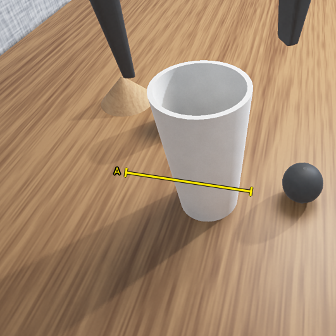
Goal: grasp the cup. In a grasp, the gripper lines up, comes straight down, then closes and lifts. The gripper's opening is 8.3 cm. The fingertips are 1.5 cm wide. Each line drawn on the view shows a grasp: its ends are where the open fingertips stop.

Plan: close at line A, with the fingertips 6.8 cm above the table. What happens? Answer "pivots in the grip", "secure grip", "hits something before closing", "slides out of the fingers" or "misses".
slides out of the fingers
